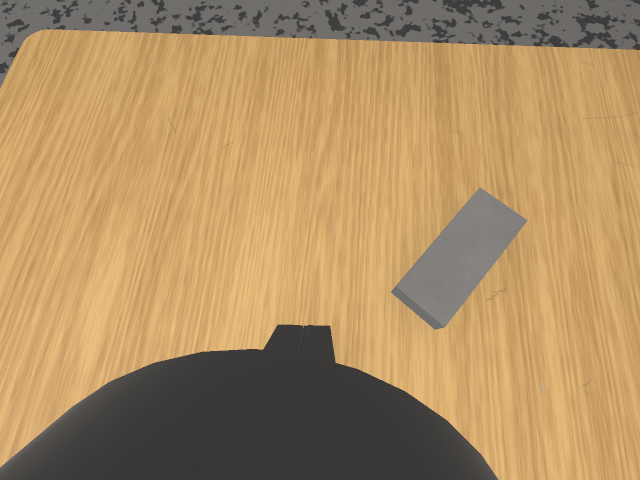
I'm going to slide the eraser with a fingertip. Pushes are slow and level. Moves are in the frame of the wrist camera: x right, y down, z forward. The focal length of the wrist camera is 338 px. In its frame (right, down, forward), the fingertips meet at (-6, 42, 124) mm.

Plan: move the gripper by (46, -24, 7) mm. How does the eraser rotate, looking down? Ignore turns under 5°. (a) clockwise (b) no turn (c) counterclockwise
b

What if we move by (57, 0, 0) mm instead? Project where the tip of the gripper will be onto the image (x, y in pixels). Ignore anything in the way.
(460, 353)
